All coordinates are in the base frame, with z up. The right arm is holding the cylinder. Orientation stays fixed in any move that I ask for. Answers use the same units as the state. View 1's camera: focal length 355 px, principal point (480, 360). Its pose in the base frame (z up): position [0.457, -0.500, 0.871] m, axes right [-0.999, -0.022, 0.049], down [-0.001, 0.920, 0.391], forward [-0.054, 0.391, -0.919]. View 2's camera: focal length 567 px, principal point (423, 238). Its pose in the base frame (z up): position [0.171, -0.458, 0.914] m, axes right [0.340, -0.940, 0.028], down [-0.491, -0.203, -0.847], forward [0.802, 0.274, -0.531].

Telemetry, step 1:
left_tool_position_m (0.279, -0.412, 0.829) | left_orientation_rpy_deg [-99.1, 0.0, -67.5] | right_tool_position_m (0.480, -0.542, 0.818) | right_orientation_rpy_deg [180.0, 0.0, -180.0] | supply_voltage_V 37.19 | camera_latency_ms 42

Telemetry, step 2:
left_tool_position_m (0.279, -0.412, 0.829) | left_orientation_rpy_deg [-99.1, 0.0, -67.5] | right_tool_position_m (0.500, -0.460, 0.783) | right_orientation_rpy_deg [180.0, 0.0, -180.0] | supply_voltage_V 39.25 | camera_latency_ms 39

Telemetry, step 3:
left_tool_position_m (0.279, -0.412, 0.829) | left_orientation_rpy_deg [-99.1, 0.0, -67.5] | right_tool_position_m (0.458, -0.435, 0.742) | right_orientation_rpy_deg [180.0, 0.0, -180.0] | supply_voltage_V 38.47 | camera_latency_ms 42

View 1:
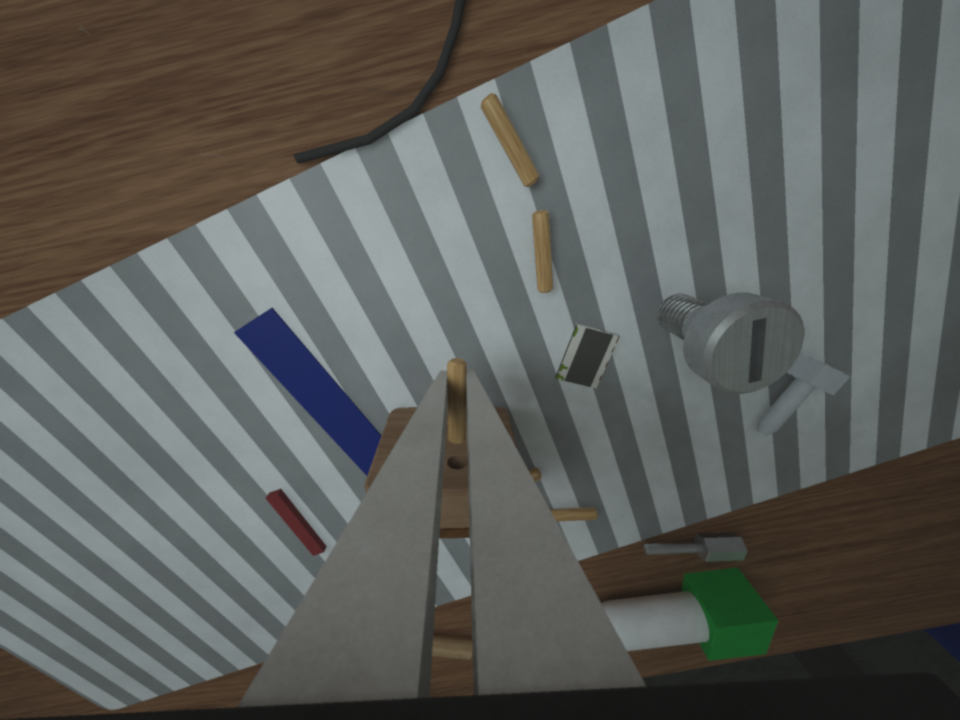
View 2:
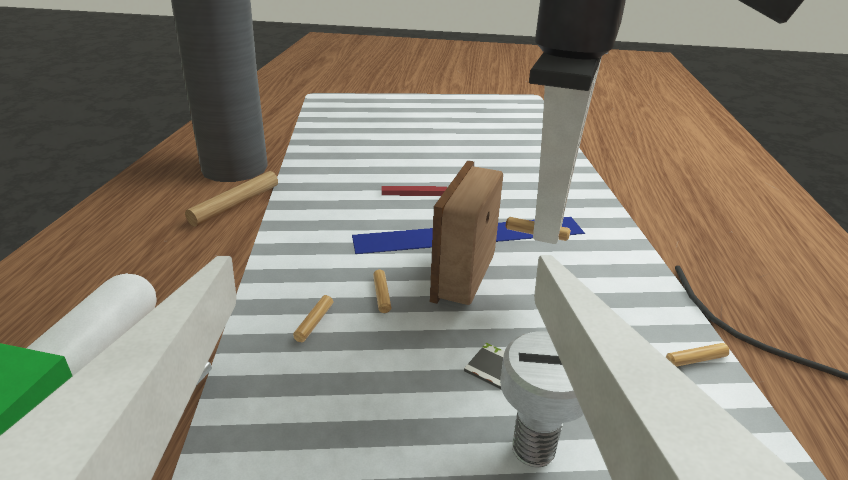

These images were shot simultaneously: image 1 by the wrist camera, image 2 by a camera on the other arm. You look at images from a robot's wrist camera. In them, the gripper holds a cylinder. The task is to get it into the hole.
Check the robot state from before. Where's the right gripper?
(0.458, -0.435, 0.742)
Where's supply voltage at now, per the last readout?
38.47 V
